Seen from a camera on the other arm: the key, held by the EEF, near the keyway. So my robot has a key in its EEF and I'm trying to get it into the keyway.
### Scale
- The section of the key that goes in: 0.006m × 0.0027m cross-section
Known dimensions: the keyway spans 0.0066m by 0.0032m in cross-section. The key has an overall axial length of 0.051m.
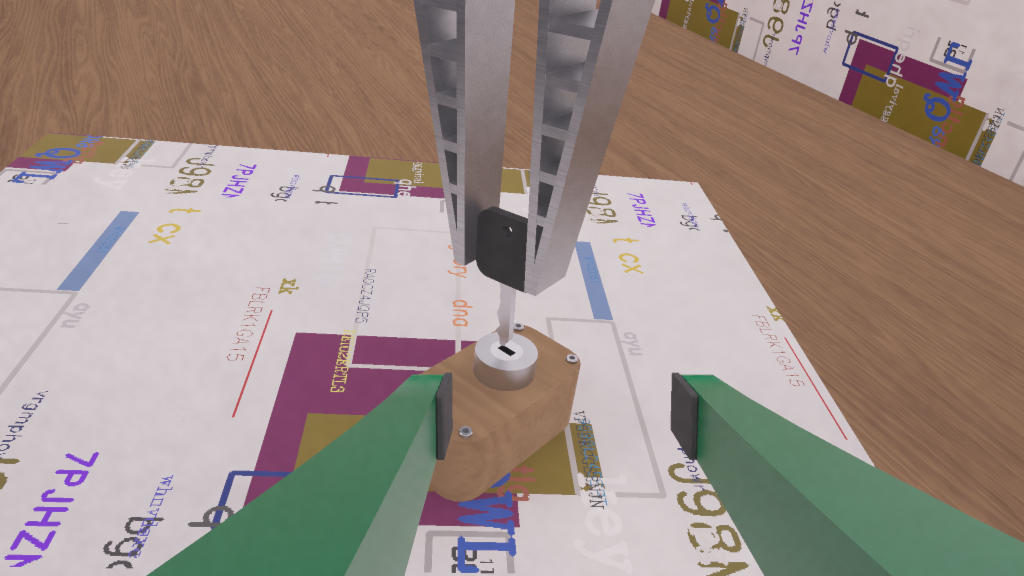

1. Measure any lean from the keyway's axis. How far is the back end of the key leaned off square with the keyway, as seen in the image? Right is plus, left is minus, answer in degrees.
-3°
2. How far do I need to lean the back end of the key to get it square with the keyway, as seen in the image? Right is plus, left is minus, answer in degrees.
3°
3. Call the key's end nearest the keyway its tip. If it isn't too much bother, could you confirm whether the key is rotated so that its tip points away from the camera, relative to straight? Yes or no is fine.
No
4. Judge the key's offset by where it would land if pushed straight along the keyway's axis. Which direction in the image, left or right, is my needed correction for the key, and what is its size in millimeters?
Right, 1 mm
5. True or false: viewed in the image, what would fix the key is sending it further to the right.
True
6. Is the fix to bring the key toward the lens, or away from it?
Away from the lens, 2 mm.
